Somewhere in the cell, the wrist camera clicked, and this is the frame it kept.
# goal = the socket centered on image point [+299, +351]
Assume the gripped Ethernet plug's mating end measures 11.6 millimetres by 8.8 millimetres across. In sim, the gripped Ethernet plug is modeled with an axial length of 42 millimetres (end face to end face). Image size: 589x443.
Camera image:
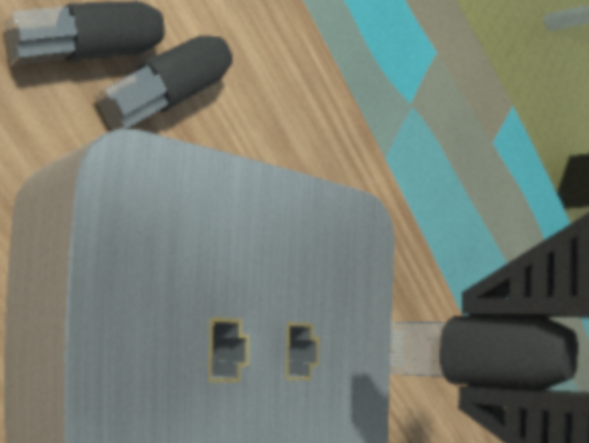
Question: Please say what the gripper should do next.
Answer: Move the gripped Ethernet plug 1.7 mm toward the bottom of the picture and 9.7 mm nearer to the camera. Then guide it straight in.
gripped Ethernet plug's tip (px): (398, 348)
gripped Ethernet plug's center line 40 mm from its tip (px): (561, 354)
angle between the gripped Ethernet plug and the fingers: 0°
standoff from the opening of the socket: 22.3 mm
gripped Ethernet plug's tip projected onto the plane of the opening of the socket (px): (328, 345)
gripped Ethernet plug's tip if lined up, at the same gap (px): (370, 354)
